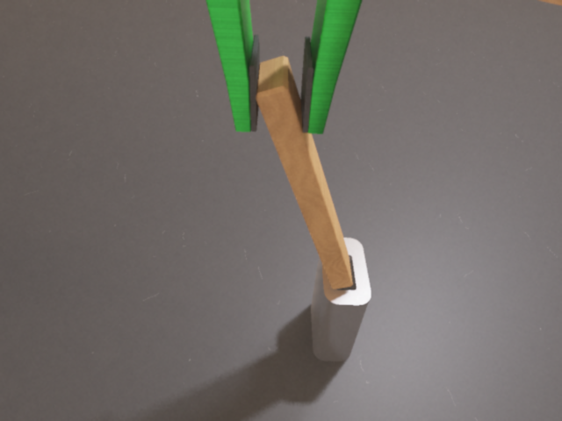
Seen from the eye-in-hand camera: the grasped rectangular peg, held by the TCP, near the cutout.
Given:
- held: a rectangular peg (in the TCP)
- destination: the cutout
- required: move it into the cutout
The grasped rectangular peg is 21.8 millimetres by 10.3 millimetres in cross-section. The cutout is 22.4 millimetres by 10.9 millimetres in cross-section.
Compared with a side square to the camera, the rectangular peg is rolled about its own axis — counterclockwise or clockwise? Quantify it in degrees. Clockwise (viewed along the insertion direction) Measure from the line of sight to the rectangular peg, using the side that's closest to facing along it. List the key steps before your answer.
Across its lower end, its midline runs from (332, 271) to (348, 269)
Square to the camera, that would run from (333, 273) to (348, 268)
So it's rolled about 10° clockwise
Answer: Clockwise, 10°
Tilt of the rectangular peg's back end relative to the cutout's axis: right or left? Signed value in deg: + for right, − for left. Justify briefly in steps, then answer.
Lower end at (340, 270)
50 mm back along its center line: (317, 204)
If it were straight, that would be at (356, 198)
The difference has a component of 37.3 px left
At about 2.42 px/mm, that's 37.3 / 2.42 = 15.4 mm
Its back end leans asin(15.4 / 50) = 18° that way, so its lower end points right
Answer: -18
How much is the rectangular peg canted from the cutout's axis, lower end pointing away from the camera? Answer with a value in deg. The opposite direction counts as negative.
7
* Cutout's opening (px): (343, 271)
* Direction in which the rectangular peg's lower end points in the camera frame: [0.30, 0.66, 0.69]
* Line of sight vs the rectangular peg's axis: 35°
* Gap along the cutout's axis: 1.6 mm
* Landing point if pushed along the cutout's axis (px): (340, 272)
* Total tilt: 19°
